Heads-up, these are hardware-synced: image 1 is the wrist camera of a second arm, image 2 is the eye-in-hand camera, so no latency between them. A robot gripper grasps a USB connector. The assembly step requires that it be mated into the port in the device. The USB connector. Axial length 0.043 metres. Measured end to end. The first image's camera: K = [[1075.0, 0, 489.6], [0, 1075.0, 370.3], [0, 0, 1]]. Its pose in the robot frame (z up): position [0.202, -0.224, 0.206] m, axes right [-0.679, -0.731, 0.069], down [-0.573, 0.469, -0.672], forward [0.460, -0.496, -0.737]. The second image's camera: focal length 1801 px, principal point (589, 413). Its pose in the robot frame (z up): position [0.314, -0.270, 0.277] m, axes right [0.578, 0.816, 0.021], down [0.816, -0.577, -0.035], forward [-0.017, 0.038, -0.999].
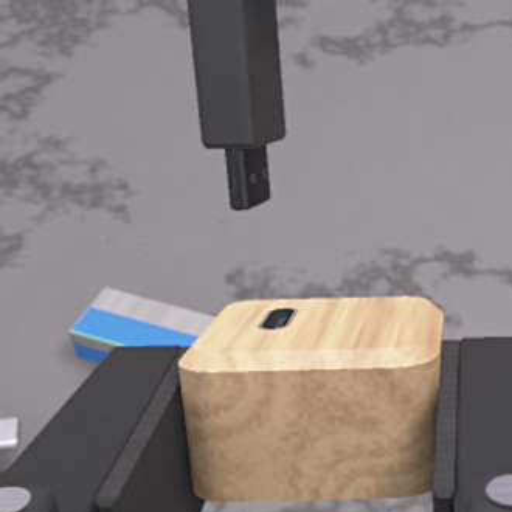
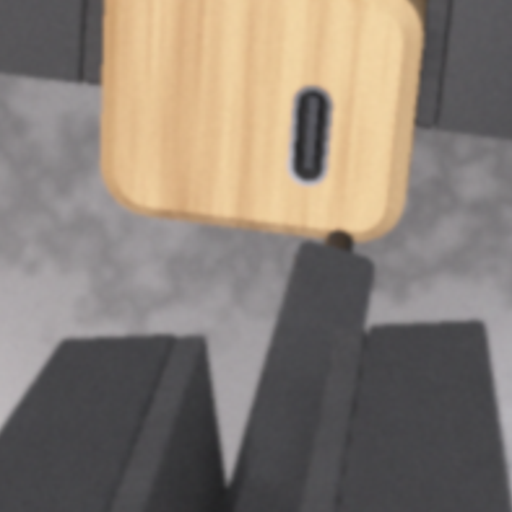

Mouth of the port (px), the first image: (278, 318)
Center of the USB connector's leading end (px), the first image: (251, 204)
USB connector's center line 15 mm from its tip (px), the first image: (239, 70)
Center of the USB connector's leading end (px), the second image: (330, 272)
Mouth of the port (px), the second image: (310, 136)
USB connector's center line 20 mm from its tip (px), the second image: (305, 377)
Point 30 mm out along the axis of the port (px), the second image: (268, 269)
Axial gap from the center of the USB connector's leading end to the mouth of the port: 12 mm
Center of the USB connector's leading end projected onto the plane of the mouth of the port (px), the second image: (342, 221)
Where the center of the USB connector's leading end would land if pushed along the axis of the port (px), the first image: (260, 302)
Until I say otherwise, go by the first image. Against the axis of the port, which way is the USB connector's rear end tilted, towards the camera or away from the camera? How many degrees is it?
0.0°
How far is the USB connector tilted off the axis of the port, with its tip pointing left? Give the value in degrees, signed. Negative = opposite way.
+0.2
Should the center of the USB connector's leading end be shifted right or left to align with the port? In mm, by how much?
2 mm right
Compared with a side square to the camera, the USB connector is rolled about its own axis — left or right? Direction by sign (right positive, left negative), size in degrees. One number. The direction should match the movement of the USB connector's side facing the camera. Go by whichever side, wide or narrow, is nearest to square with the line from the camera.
-22.3
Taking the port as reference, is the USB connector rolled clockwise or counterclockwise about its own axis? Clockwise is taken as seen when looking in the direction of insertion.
Clockwise
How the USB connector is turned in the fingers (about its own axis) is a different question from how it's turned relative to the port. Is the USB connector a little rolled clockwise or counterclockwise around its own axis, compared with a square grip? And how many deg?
20.5° clockwise
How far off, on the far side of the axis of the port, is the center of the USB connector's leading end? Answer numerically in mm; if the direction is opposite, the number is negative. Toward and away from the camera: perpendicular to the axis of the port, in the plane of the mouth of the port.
+8
